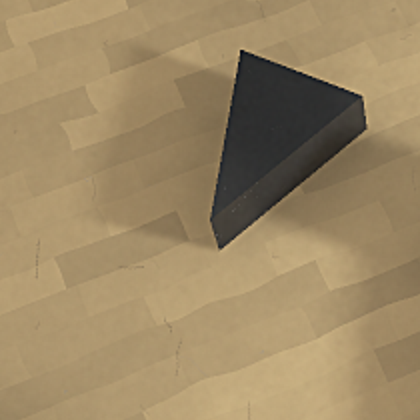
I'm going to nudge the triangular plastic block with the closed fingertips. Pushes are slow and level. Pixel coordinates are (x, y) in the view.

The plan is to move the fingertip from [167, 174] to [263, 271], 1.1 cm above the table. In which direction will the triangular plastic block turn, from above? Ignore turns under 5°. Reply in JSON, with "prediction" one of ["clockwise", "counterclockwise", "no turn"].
{"prediction": "counterclockwise"}
